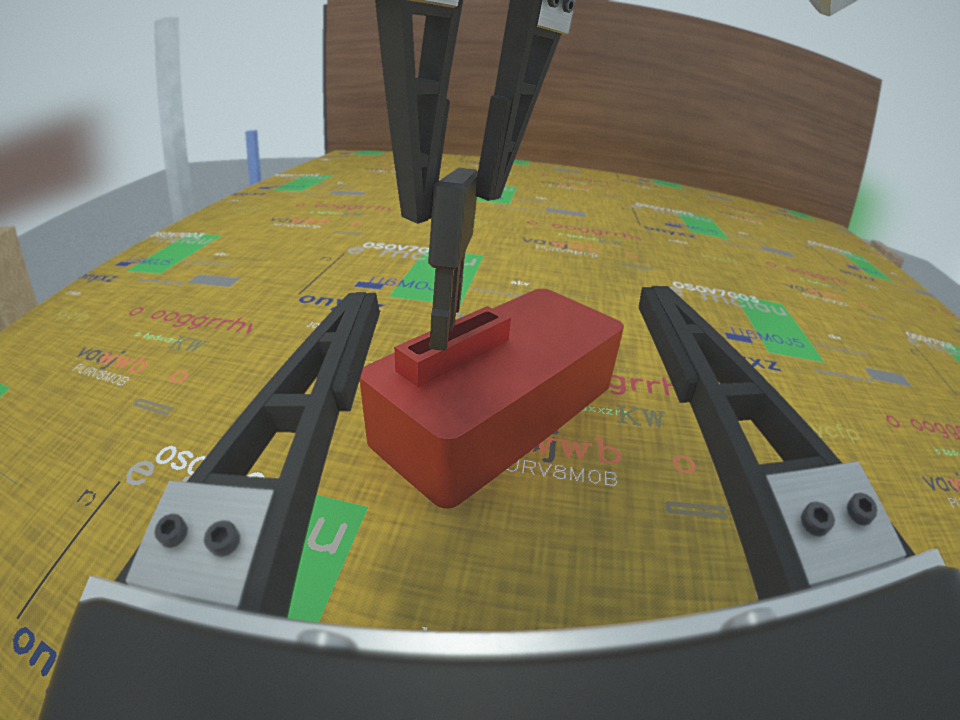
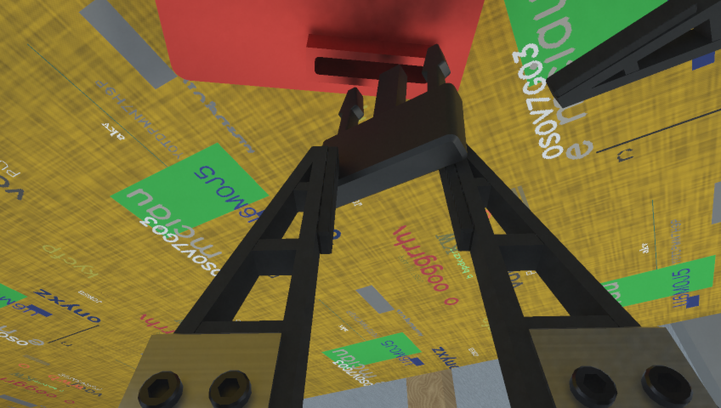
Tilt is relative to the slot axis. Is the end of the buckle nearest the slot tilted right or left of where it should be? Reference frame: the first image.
left
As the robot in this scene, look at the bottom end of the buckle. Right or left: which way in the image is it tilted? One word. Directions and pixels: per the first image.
left
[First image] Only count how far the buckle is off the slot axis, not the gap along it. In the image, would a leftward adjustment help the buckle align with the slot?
No
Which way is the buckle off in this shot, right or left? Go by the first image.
It's off to the left.
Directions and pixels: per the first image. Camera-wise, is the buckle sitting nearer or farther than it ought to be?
nearer
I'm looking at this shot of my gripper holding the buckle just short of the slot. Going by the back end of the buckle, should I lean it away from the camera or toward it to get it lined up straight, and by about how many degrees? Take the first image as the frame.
Toward the camera, 5°
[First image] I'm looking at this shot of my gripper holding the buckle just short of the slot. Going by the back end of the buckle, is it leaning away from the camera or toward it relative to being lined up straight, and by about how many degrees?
Away from the camera, 5°
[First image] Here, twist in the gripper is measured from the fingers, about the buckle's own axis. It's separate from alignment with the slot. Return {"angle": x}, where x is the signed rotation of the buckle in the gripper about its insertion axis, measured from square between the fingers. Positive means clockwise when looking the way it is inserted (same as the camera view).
{"angle": -31}
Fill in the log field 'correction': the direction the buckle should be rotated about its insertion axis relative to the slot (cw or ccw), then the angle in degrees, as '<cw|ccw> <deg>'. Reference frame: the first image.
cw 38
